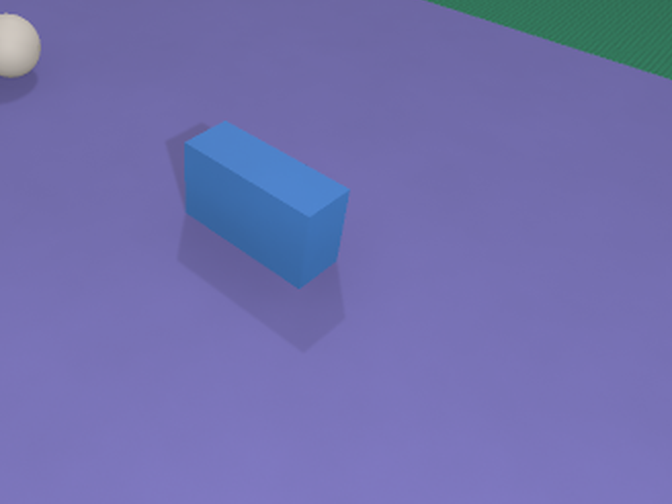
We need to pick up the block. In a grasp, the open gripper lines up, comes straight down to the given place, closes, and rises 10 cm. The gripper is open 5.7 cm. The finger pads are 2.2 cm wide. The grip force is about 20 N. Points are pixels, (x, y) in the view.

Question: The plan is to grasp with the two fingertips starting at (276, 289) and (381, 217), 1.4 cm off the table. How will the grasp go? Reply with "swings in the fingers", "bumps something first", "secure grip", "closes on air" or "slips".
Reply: secure grip
